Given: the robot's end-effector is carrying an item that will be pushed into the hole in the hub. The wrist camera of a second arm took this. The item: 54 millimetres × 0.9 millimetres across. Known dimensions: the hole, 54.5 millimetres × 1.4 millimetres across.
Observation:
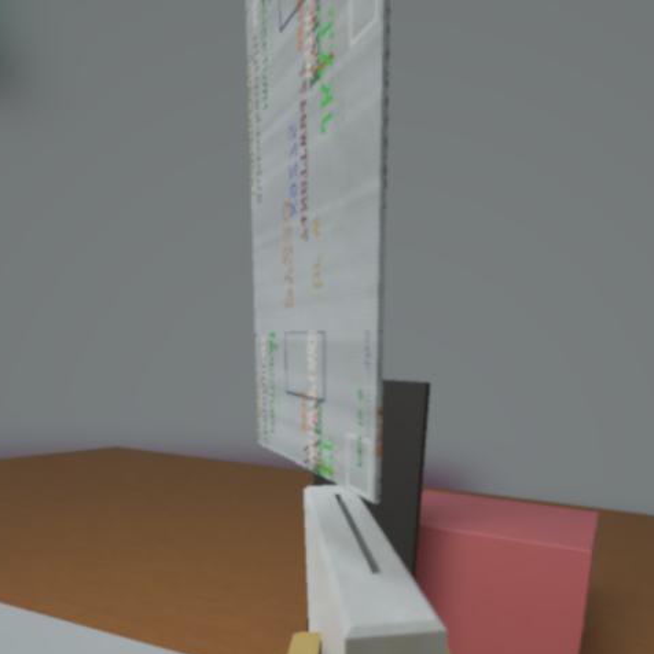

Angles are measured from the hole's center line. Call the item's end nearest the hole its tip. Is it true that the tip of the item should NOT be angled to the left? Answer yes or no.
yes
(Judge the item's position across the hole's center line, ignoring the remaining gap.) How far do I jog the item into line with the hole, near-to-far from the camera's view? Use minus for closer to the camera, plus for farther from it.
+7 mm
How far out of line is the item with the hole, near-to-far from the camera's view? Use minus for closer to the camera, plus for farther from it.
-7 mm
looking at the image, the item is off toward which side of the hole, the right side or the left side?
the left side
